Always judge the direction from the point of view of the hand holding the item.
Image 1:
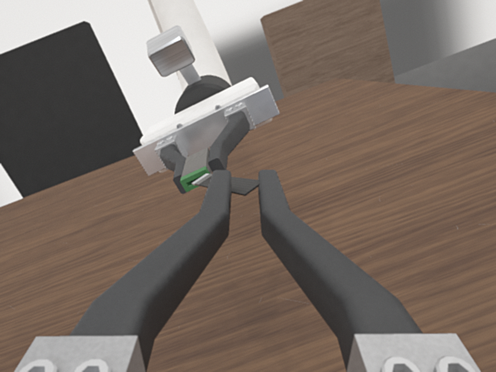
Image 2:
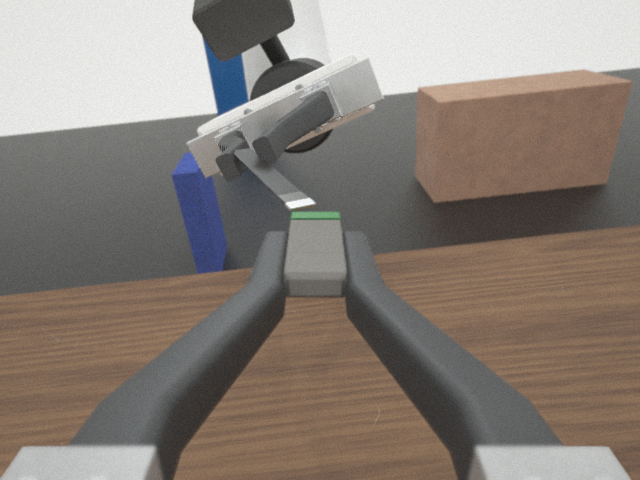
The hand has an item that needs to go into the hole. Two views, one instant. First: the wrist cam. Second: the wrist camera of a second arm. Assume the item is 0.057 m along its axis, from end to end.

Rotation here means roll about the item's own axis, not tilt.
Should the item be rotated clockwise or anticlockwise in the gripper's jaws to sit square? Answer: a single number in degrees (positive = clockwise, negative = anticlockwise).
31
